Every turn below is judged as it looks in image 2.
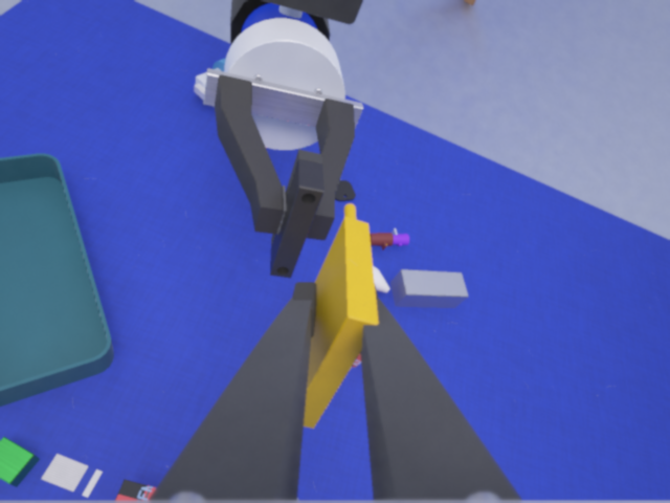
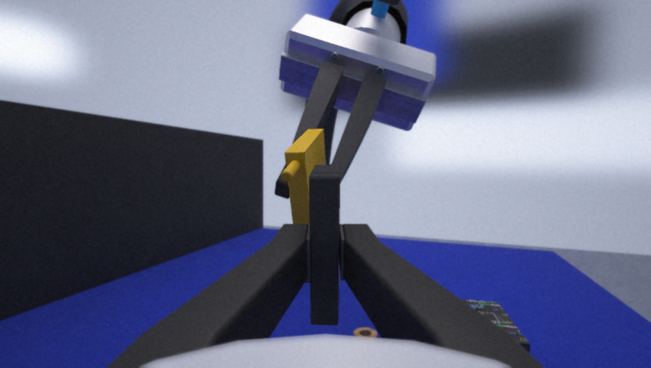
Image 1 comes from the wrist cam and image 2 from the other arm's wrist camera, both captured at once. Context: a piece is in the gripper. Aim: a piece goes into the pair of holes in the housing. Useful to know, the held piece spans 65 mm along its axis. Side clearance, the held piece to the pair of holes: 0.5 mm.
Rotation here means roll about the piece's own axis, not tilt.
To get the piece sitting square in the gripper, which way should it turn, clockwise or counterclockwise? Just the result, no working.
Clockwise
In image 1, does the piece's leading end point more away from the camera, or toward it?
Away
